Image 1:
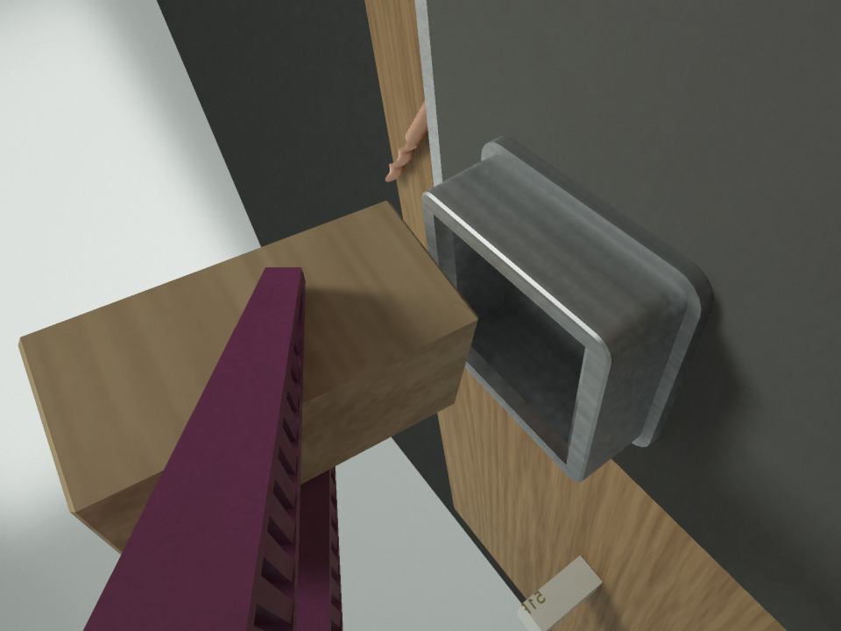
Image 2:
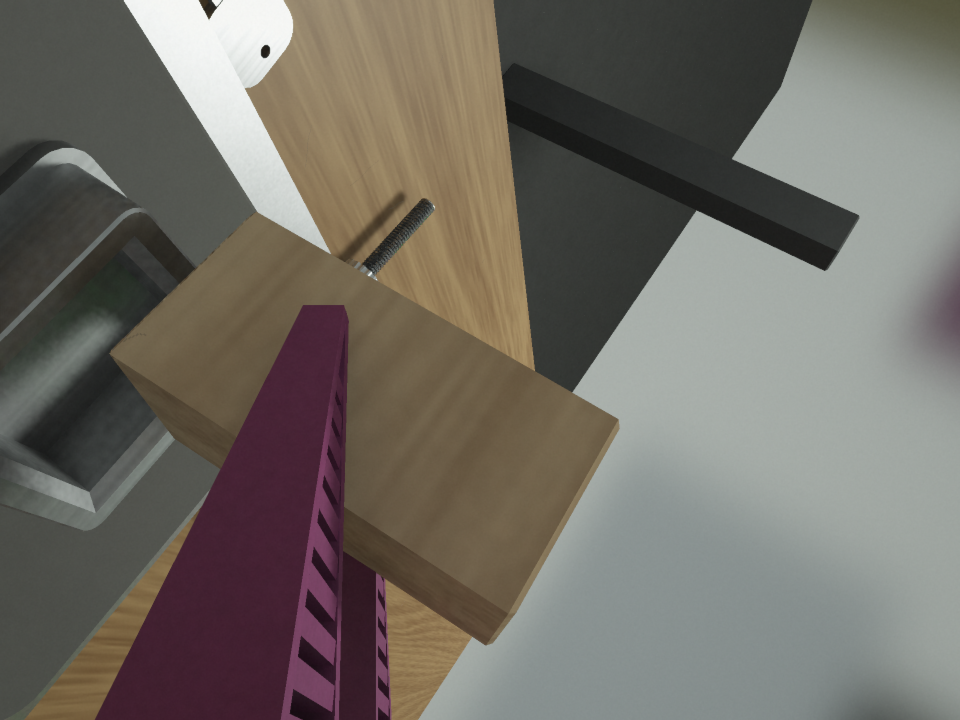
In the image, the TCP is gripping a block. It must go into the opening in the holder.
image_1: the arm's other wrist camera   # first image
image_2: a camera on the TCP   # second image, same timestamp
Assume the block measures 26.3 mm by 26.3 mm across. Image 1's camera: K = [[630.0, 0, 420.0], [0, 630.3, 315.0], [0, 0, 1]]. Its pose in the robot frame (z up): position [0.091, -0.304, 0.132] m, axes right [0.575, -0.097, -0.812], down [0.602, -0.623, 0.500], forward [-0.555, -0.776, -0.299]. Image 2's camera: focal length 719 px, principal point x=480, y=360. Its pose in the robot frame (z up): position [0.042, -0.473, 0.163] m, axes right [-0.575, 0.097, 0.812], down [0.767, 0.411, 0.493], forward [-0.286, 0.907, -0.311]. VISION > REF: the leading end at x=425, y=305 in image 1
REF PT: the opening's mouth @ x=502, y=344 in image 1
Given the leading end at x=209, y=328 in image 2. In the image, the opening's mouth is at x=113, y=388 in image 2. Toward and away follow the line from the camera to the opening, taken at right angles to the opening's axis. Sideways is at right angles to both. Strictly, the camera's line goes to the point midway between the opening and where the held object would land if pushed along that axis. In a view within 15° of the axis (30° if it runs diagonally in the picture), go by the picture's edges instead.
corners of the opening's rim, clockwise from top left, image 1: x=441, y=230, x=575, y=348, x=558, y=451, x=452, y=341
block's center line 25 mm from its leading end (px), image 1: x=288, y=366
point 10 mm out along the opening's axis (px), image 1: x=452, y=377
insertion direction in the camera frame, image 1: [0.81, -0.50, 0.30]
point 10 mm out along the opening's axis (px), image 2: x=162, y=426
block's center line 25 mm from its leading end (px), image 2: x=352, y=418
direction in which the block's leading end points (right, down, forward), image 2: [-0.85, -0.49, 0.19]
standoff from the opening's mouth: 0.005 m
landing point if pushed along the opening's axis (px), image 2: x=185, y=312
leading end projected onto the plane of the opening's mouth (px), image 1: x=448, y=291

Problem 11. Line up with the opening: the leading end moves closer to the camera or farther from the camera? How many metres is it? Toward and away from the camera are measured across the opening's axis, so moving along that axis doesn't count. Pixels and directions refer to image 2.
0.001 m closer

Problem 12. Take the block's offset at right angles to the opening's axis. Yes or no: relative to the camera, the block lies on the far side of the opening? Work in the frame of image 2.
Yes

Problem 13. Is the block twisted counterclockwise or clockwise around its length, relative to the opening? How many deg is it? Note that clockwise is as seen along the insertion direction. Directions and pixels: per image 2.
9.1° clockwise

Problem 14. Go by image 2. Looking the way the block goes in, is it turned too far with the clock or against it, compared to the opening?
With it

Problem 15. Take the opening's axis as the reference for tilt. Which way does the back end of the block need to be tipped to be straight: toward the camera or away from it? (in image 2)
The back end needs to be tipped toward the camera.

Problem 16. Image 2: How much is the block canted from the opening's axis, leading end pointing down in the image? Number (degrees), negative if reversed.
3.1

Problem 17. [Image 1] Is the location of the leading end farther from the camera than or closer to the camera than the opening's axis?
farther

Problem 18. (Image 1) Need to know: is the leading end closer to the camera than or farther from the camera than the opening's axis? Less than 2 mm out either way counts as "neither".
farther

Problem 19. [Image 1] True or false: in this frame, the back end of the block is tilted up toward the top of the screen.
True

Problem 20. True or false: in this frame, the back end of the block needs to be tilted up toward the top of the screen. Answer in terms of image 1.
False
